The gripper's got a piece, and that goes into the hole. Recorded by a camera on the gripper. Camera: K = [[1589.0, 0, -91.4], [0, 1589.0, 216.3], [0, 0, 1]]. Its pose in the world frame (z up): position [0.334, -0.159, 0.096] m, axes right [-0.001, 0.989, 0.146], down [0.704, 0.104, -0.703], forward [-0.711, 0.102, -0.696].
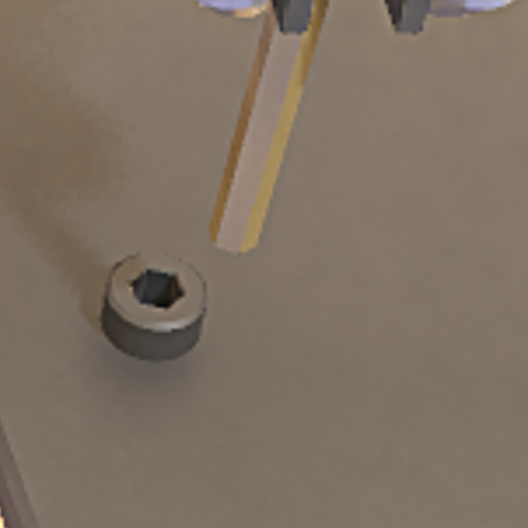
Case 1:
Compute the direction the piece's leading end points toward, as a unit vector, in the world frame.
[0.08, 0.06, -1.00]
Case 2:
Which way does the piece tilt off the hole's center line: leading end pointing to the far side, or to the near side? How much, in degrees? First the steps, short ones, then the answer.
If it were straight, the piece would be seen about 44° from end-on
It's seen about 51° from end-on
Its back end leans 51 - 44 = 7° to the far side, so its leading end points to the near side
Final answer: near side, 7 degrees
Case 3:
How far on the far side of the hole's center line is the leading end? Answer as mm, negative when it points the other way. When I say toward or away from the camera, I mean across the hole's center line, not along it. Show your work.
Leading end at [231, 240], hole at [157, 287]
Gap along the axis ≈ 10.9 mm
Pushed straight in, it lands at [208, 342]
Its miss has a component of 43.6 px to the near side
Scale that way ≈ 10.4 px/mm
Offset = 43.6 / 10.4 = 4.2 mm
Final answer: -4.2
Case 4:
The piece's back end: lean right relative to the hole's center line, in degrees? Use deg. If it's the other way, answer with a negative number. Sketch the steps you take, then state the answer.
Leading end at [231, 240]
10 mm back along its center line: [265, 120]
If it were straight, that would be at [255, 132]
The difference has a component of 8.0 px right
At about 16.31 px/mm, that's 8.0 / 16.31 = 0.5 mm
Its back end leans asin(0.5 / 10) = 3° that way, so its leading end points left
Final answer: +3
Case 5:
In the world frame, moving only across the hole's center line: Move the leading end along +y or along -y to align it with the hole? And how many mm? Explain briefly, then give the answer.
Move right ≈ -4.4 mm, along [0.26, 0.96, 0.13]
Move to the far side ≈ 4.2 mm, along [-0.96, 0.25, 0.07]
y: -4.4 × 0.96 + 4.2 × 0.25 = -3.2 mm
Final answer: -y, 3.2 mm
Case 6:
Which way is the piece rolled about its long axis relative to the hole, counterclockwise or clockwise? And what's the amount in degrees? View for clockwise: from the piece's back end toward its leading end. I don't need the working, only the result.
clockwise, 8 degrees
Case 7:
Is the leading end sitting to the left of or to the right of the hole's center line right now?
right
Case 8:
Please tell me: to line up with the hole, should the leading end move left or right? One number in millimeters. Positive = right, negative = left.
-4.4
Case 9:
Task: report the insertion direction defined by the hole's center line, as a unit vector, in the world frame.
[-0.04, 0.14, -0.99]
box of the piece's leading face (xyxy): [208, 224, 254, 255]
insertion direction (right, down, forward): [0.00, 0.68, 0.73]
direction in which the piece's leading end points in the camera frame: [-0.08, 0.76, 0.64]
